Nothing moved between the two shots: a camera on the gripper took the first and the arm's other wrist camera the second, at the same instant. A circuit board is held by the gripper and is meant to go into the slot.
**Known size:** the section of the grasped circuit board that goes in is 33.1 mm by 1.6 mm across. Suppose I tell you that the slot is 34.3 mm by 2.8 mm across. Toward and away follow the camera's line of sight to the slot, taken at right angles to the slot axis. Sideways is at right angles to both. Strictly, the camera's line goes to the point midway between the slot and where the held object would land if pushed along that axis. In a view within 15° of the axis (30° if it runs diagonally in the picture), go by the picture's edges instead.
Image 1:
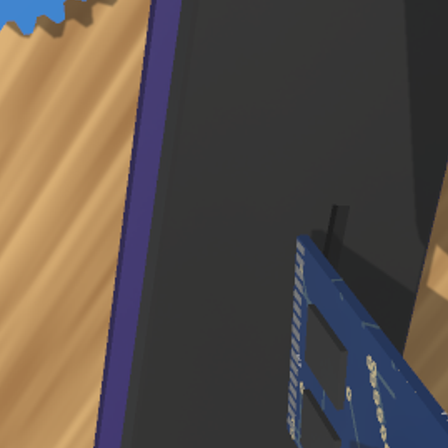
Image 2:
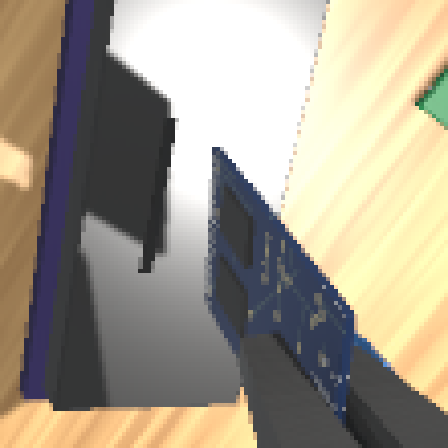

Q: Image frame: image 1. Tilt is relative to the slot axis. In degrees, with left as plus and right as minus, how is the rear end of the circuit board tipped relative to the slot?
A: -3.2°
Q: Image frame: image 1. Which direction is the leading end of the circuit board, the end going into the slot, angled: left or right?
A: left
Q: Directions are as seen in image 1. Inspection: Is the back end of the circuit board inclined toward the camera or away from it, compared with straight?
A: The back end is inclined 2.7° away from the camera.
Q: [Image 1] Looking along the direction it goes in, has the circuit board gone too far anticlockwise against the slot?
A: Yes
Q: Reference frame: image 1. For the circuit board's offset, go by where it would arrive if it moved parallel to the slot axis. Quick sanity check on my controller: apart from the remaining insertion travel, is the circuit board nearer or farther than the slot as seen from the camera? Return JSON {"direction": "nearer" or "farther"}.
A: {"direction": "nearer"}
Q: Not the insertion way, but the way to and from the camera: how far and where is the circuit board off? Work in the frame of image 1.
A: 4.1 mm too close to the camera
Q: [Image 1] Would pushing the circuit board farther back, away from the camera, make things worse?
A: No
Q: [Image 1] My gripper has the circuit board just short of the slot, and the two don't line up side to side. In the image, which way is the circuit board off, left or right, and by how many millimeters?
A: Left, 5.5 mm
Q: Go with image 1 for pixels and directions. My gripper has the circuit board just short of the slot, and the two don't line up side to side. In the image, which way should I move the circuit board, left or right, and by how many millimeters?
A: Right, 5.5 mm
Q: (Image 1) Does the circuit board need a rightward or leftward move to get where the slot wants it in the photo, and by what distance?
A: Rightward, 5.5 mm
